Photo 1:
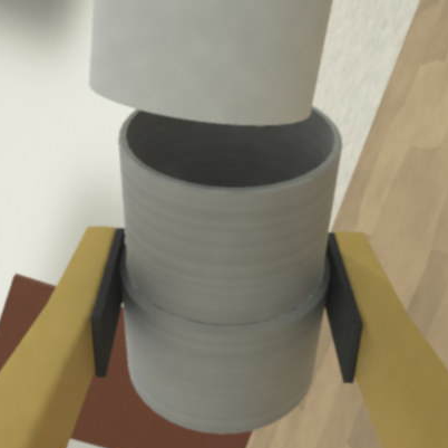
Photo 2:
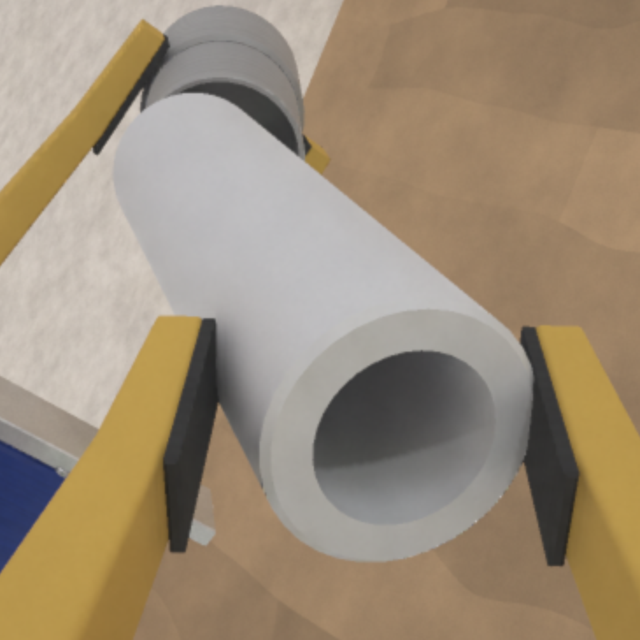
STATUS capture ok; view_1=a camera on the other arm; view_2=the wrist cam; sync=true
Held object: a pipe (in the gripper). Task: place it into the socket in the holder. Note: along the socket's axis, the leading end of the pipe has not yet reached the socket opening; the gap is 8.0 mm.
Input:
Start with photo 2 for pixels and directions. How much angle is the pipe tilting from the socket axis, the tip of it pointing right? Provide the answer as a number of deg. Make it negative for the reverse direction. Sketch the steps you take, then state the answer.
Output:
Tip at (192, 173)
50 mm back along its center line: (250, 245)
If it were straight, that would be at (183, 283)
The difference has a component of 64.5 px right
At about 5.84 px/mm, that's 64.5 / 5.84 = 11.0 mm
Its back end leans asin(11.0 / 50) = 13° that way, so its tip points left
Answer: -13
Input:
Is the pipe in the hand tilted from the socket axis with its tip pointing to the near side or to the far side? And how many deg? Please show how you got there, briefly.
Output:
Tip at (192, 173)
50 mm back along its center line: (250, 245)
If it were straight, that would be at (183, 283)
The difference has a component of 37.3 px to the near side
At about 5.24 px/mm, that's 37.3 / 5.24 = 7.1 mm
Its back end leans asin(7.1 / 50) = 8° that way, so its tip points to the far side
Answer: Far side, 8°
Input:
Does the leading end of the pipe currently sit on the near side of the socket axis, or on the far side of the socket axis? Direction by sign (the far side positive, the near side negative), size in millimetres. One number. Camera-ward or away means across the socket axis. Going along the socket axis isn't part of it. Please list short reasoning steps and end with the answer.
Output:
Photo 2: tip at (192, 173), socket at (221, 158)
Photo 1: tip at (200, 95), socket at (229, 131)
Let g be the gap along the axis, d the offset away from photo 2's camera, and s the offset to the right in photo 2
s ≈ -6.1 mm
In photo 2 it looks 3.3 mm out along the axis: 0.36 g + 0.93 d + 0.03 s = 3.3
In photo 1 it looks 5.2 mm out along the axis: 0.89 g - 0.39 d + 0.26 s = 5.2
Solving: g = 7.9 mm, d = 0.7 mm
Answer: 0.7
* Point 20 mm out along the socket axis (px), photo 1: (234, 6)
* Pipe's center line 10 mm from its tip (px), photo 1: (209, 26)
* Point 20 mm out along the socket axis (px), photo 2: (221, 195)
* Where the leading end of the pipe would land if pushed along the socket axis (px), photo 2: (193, 159)
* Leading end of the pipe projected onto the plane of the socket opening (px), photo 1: (200, 142)
